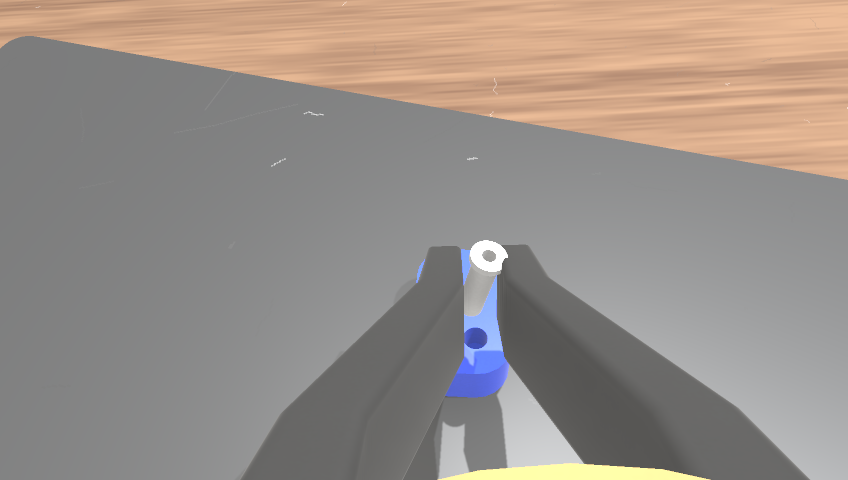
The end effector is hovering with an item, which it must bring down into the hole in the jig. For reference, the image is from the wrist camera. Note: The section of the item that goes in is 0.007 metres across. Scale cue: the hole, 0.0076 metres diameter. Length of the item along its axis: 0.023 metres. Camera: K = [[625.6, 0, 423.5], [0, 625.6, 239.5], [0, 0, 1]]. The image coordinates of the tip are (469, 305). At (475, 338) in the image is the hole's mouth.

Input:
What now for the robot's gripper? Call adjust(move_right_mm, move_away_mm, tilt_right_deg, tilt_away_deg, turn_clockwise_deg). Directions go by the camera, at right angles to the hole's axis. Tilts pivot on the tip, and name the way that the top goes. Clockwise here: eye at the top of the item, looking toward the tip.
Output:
adjust(2.0, 4.0, -11, -2, 0)
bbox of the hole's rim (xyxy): [463, 327, 487, 349]
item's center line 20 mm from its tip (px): (486, 263)
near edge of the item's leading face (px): (469, 316)
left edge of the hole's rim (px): (463, 337)
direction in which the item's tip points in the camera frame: [-0.15, 0.61, 0.78]
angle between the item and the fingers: 58 deg
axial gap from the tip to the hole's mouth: 26 mm
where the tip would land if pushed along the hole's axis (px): (468, 349)
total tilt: 11 deg
